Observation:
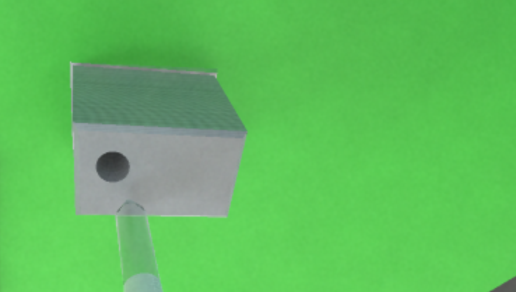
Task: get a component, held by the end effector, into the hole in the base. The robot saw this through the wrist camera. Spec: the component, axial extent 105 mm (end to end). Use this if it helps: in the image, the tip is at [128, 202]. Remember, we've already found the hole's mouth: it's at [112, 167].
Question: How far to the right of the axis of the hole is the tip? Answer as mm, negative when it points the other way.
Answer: 4.3
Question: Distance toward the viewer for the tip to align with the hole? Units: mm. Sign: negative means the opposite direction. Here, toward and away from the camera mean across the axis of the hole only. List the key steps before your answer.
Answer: Tip at [128, 202], hole at [112, 167]
Gap along the axis ≈ 4.7 mm
Pushed straight in, it lands at [127, 195]
Its miss has a component of 30.0 px away from the viewer
Scale that way ≈ 2.28 px/mm
Offset = 30.0 / 2.28 = 13.2 mm
Answer: 13.2
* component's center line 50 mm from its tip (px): [142, 284]
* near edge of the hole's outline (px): [110, 151]
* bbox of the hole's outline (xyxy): [95, 151, 129, 182]
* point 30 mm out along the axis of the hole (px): [118, 211]
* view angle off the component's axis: 31°
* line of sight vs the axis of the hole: 29°
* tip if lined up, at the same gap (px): [113, 173]
